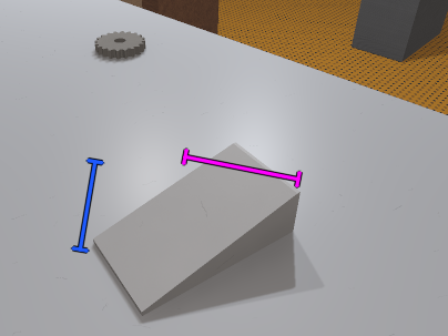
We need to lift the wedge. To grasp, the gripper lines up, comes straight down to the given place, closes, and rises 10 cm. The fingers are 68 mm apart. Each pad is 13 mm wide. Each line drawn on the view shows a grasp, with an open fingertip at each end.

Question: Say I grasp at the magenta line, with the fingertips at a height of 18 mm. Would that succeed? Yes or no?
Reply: No
